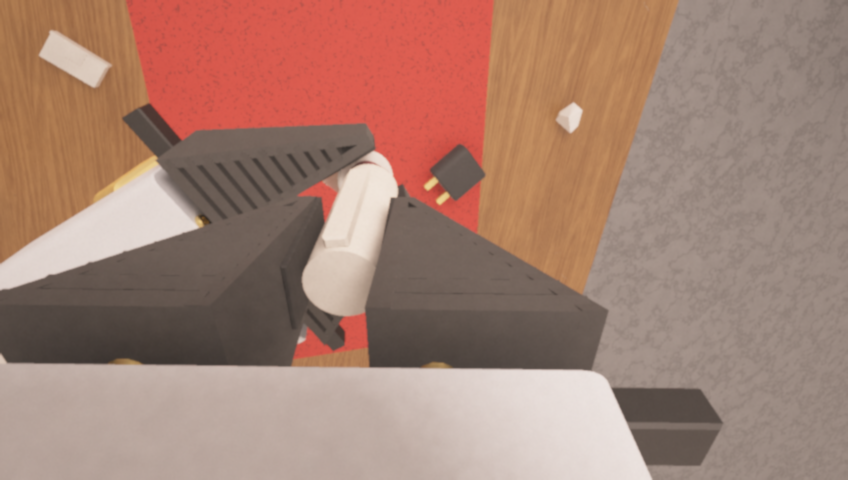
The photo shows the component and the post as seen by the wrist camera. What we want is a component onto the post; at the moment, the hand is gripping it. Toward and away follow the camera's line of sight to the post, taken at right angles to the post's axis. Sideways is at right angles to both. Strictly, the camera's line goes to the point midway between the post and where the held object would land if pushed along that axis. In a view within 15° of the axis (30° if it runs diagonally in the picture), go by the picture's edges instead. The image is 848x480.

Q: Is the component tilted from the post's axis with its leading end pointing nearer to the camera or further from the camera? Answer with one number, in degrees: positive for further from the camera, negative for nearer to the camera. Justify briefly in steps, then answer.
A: Leading end at (370, 189)
30 mm back along its center line: (354, 245)
If it were straight, that would be at (410, 213)
The difference has a component of 27.8 px nearer to the camera
At about 4.22 px/mm, that's 27.8 / 4.22 = 6.6 mm
Its tail end leans asin(6.6 / 30) = 13° that way, so its leading end points further from the camera
=> 13
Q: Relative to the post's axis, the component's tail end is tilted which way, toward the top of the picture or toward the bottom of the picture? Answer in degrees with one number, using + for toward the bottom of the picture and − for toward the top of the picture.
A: 24
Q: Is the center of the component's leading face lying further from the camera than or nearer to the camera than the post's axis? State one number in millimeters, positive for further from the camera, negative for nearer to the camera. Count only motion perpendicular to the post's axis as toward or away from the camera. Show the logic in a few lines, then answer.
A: Leading end at (370, 189), post at (383, 188)
Gap along the axis ≈ 3.5 mm
Pushed straight on, it lands at (366, 187)
Its miss has a component of 14.9 px nearer to the camera
Scale that way ≈ 3.3 px/mm
Offset = 14.9 / 3.3 = 4.5 mm
=> -4.5
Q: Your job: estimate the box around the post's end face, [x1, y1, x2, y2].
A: [377, 182, 389, 194]
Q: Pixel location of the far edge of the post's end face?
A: (388, 191)
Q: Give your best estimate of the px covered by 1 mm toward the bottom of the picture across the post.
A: 3.4
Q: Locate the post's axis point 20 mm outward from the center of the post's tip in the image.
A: (408, 202)
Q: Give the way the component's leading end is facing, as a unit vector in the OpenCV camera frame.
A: [0.01, -0.50, 0.86]
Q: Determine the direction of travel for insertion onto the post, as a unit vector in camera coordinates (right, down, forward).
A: [-0.41, -0.27, 0.87]
